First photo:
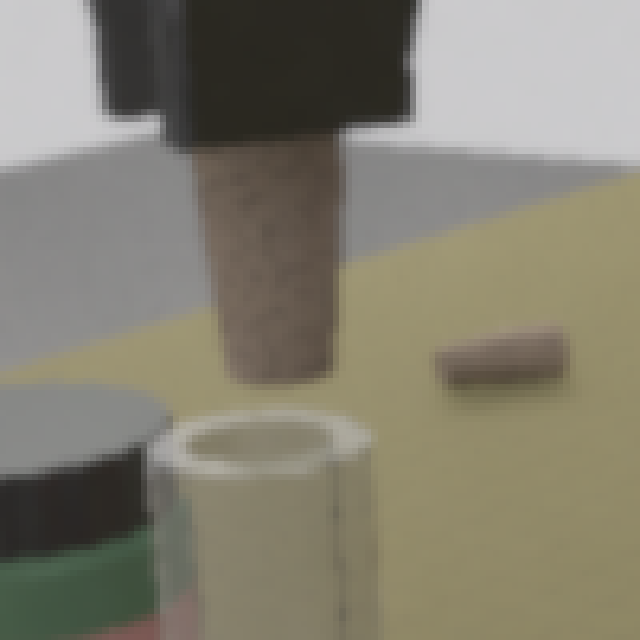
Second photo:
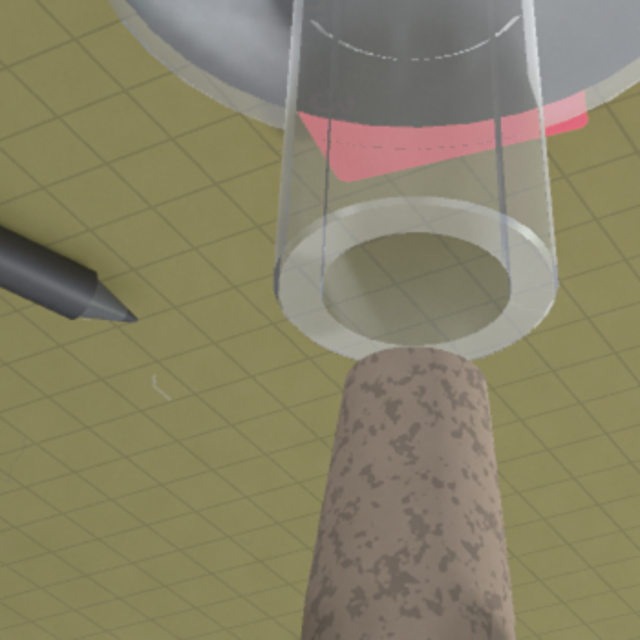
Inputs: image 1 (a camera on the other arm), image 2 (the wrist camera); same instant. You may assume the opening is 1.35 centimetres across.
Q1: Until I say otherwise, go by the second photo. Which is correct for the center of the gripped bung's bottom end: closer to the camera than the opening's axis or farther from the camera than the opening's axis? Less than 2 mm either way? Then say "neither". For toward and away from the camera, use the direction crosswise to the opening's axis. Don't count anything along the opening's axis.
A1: farther

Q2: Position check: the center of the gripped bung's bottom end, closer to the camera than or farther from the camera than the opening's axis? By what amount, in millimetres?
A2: farther, 2.6 mm

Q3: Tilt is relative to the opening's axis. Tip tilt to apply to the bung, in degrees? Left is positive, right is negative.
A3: +2°

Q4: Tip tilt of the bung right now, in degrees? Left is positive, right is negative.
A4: -2°

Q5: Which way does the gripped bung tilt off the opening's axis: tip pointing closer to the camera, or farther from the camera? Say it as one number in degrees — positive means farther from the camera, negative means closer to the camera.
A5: 0
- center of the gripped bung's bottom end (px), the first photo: (281, 370)
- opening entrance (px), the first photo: (258, 440)
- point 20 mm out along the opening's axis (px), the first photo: (241, 218)
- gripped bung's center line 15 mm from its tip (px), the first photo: (270, 203)
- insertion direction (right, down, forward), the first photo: [0.06, 0.92, 0.38]
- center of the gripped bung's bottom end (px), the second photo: (415, 386)
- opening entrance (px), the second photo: (415, 291)
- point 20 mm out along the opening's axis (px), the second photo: (417, 563)
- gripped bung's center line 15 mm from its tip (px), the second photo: (409, 599)
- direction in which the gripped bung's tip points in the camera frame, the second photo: [0.03, -0.68, 0.73]
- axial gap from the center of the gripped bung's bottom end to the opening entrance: 6.0 mm
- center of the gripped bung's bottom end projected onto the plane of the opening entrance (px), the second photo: (415, 312)
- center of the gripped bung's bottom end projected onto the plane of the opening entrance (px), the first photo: (285, 436)
